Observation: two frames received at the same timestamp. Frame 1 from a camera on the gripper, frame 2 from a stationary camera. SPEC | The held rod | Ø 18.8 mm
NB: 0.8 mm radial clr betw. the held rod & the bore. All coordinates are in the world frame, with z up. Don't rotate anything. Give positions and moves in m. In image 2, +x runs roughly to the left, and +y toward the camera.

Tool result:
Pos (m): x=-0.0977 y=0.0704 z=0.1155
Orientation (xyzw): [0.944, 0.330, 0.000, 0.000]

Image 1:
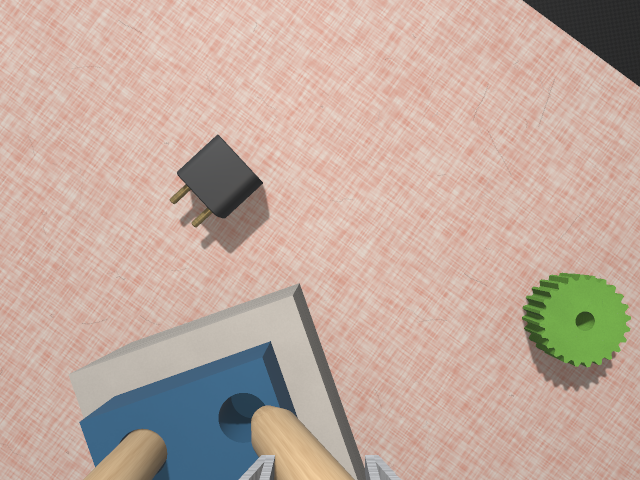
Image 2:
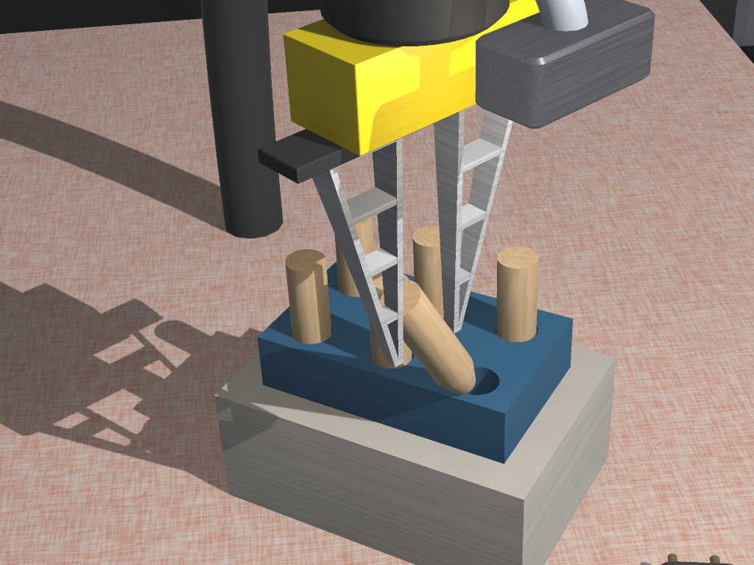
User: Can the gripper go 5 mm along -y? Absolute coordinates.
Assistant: x=-0.0977 y=0.0654 z=0.1155
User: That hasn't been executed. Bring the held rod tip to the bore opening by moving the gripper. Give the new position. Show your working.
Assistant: Now at x=-0.0977 y=0.0704 z=0.1155
Move by x=-0.0067 y=-0.0067 z=-0.0045
x: -0.0977 - 0.0067 = -0.1044
y: 0.0704 - 0.0067 = 0.0637
z: 0.1155 - 0.0045 = 0.1110
Answer: x=-0.1044 y=0.0637 z=0.1110
